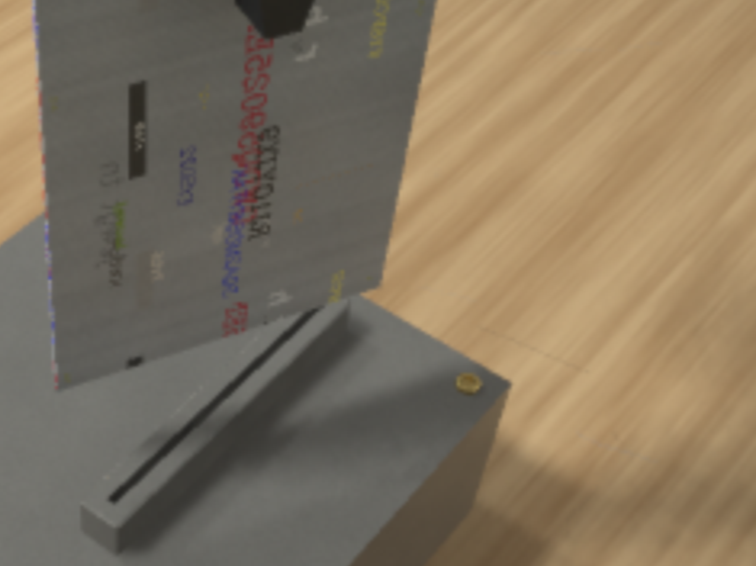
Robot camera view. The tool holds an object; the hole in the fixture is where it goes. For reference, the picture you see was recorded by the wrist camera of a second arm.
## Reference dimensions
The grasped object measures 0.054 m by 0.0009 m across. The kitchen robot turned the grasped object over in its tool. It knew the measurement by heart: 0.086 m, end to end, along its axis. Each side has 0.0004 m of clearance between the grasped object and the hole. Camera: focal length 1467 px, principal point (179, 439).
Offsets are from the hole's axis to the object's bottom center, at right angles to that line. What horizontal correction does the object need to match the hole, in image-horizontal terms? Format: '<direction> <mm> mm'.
right 0.8 mm

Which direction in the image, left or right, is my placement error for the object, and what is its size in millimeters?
Left, 0.8 mm

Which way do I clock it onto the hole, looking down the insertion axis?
Counterclockwise

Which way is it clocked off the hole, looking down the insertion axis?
Clockwise
